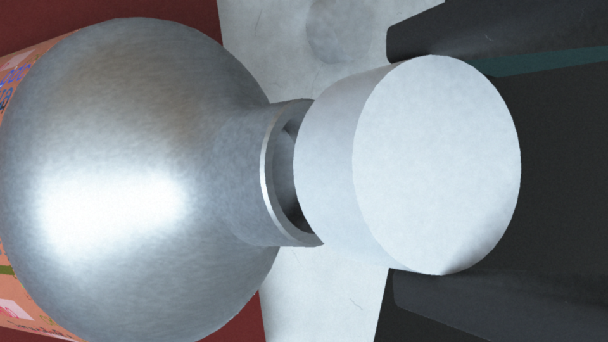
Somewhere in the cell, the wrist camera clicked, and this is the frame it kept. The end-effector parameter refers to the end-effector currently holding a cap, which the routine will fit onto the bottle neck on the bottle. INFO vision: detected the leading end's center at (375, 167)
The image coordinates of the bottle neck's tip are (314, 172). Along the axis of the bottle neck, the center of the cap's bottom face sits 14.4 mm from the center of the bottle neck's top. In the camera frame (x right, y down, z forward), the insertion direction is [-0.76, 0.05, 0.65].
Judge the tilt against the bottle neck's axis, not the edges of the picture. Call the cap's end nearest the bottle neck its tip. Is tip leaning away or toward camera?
away

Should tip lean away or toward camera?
toward

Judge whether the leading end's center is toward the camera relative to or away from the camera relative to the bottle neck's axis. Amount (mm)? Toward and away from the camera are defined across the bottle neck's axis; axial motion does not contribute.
Toward, 0.9 mm
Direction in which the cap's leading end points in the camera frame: [-0.50, 0.02, 0.87]
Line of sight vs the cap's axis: 36°
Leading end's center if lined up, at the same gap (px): (379, 167)
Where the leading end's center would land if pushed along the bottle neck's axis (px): (310, 172)
